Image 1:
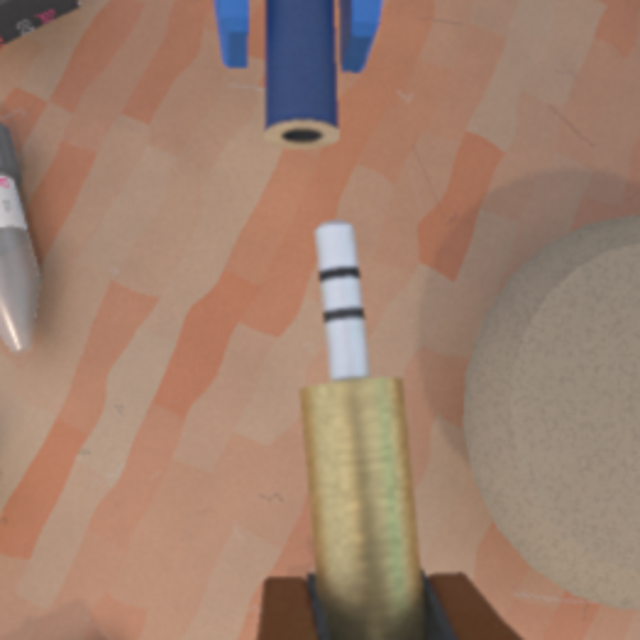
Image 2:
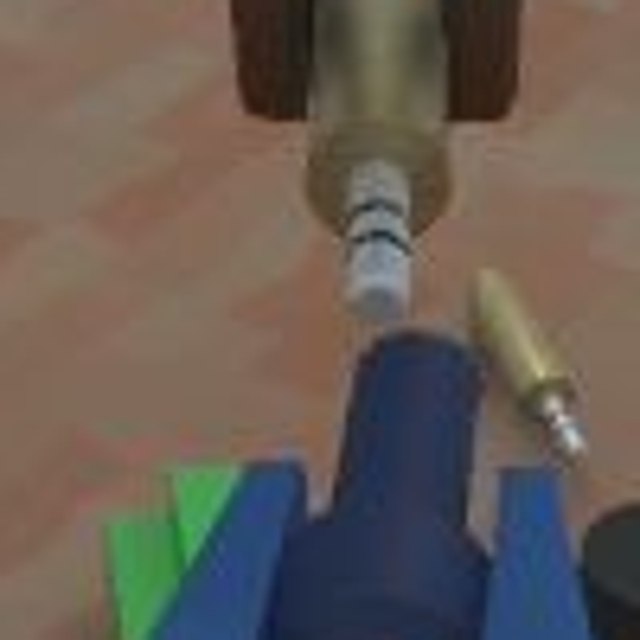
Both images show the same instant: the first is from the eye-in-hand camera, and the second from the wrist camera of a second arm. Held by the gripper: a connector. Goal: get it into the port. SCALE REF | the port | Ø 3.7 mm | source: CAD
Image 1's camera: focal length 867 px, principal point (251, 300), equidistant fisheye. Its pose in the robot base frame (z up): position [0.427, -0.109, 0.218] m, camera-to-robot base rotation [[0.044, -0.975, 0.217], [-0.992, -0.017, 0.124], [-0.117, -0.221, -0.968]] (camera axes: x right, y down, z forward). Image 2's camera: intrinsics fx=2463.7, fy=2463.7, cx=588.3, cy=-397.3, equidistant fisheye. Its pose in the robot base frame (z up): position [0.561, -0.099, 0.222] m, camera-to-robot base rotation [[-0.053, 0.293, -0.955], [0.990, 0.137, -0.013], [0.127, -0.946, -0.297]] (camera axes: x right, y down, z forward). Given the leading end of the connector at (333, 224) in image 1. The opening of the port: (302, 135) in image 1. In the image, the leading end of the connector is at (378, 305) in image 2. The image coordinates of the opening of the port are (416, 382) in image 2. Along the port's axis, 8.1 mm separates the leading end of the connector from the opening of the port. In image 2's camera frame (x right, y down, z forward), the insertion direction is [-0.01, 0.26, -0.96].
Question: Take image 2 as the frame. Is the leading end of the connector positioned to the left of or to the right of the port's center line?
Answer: left
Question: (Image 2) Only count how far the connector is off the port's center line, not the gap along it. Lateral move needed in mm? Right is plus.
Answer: 2.6 mm
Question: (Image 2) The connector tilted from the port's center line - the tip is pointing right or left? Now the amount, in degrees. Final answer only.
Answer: right, 5°
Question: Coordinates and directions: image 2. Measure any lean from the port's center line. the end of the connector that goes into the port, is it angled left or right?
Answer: right
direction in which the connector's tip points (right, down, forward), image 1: [-0.09, -0.98, 0.18]
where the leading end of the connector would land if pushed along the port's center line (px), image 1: (331, 137)
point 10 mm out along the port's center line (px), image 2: (430, 282)
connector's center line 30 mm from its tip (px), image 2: (378, 65)
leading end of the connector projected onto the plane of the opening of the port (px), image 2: (364, 386)
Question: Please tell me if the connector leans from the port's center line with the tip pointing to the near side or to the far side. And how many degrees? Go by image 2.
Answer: near side, 1°
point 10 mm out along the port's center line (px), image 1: (303, 243)
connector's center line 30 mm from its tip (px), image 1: (368, 573)
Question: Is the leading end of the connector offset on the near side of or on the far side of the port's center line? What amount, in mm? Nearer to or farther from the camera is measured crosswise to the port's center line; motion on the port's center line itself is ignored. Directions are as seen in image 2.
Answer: far side, 0.8 mm
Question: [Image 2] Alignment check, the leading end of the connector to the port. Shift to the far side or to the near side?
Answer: near side
